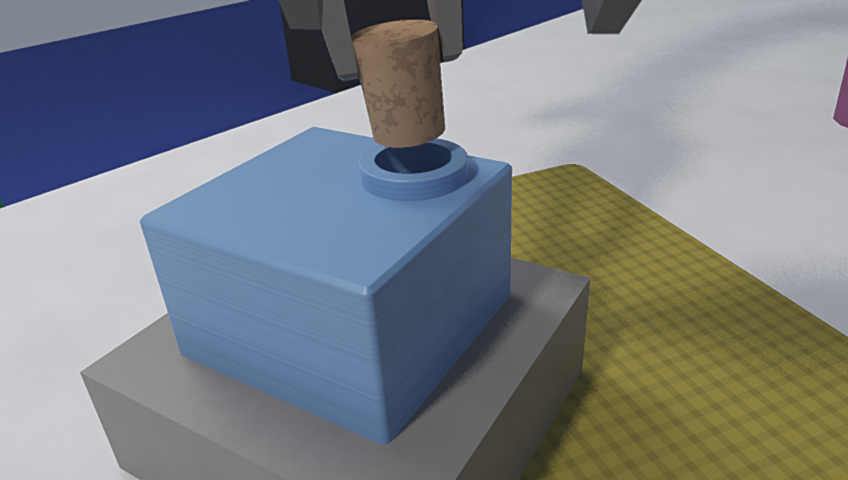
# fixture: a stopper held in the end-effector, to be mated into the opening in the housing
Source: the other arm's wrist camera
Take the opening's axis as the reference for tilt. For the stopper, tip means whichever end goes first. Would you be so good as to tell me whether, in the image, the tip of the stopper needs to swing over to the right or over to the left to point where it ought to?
It needs to swing 5° over to the left.
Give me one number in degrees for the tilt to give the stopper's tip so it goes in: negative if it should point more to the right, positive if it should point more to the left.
+5°
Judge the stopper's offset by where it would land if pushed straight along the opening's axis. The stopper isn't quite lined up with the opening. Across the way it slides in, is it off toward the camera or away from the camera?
away
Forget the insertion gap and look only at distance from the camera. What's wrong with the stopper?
Too far from the camera.
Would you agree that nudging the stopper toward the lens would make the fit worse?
No
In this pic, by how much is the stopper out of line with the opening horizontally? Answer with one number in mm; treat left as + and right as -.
+0.8 mm
